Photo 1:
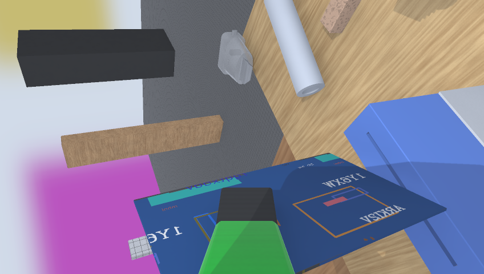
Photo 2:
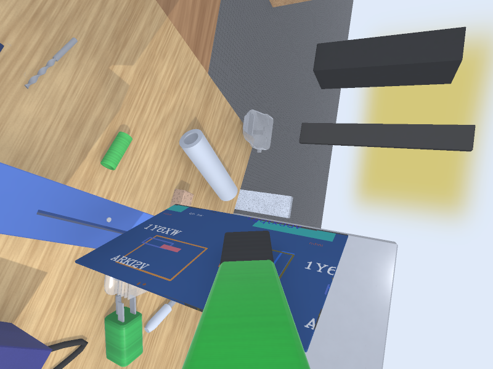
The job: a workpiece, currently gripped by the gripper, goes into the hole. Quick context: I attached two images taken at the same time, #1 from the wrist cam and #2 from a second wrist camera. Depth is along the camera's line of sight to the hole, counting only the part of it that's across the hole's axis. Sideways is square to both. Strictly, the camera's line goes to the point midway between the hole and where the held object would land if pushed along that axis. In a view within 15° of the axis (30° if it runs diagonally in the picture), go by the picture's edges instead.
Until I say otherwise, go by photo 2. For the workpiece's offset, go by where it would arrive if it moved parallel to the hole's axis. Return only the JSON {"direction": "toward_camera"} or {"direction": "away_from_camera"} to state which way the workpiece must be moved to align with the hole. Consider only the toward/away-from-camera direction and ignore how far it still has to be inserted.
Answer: {"direction": "toward_camera"}
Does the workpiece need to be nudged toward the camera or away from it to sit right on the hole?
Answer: Toward it
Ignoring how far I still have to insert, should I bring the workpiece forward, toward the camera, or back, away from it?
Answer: I should bring it forward.
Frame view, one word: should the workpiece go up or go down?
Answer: down
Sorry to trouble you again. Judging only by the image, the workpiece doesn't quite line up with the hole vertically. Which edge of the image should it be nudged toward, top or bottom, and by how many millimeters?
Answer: Bottom, 3.1 mm
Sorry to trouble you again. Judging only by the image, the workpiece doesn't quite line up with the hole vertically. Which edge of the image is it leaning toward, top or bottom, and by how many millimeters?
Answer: Top, 3.1 mm
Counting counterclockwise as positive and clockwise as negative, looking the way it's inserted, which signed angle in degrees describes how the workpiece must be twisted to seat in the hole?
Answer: -39°
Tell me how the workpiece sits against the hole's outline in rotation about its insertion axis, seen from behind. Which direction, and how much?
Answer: Counterclockwise, 39 degrees
